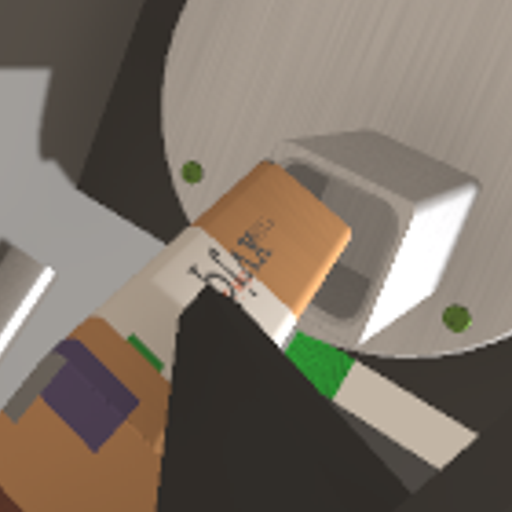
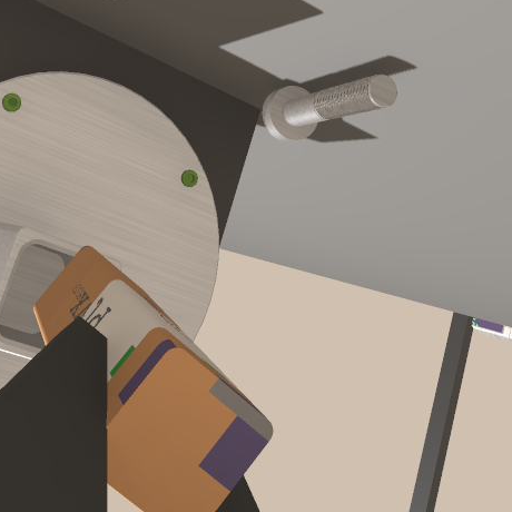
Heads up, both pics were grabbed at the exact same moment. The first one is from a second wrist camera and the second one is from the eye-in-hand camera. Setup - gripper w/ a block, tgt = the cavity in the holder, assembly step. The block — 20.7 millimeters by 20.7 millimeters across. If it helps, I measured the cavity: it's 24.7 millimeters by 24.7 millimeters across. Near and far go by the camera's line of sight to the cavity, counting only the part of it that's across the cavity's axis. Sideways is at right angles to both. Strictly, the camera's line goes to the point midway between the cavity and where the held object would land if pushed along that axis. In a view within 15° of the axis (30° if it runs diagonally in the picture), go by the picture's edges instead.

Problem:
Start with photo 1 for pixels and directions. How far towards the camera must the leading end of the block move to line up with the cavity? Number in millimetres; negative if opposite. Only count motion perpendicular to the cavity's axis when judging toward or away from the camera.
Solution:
0.1
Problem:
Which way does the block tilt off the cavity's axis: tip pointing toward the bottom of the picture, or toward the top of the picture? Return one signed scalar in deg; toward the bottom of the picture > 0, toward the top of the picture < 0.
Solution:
-13.3
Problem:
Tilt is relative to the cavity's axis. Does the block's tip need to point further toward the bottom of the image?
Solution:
Yes
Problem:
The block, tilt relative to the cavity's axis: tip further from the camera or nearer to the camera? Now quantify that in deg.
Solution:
0.1° further
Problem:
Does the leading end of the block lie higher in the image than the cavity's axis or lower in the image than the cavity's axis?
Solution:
Higher
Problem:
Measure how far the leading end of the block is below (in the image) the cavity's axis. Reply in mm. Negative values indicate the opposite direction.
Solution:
-4.1
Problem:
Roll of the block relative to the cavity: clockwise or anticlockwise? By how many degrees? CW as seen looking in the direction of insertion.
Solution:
18.9° clockwise
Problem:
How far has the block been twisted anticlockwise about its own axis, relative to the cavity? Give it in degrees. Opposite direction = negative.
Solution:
-18.9
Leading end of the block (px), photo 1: x=276, y=231
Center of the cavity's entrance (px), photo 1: x=316, y=240
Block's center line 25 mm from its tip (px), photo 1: x=230, y=285
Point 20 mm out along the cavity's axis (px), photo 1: x=276, y=256
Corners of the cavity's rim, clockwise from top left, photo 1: x=285, y=156, x=399, y=214, x=349, y=329, x=241, y=265
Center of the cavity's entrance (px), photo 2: x=54, y=301
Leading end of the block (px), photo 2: x=90, y=302
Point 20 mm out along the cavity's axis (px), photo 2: x=82, y=313
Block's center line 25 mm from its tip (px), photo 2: x=110, y=333
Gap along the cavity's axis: 15.8 mm
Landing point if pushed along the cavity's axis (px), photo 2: x=68, y=293
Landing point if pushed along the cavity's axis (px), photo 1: x=308, y=220
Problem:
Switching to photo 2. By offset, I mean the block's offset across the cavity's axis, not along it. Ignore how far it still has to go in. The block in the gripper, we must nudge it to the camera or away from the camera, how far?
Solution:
To the camera, 2.6 mm.
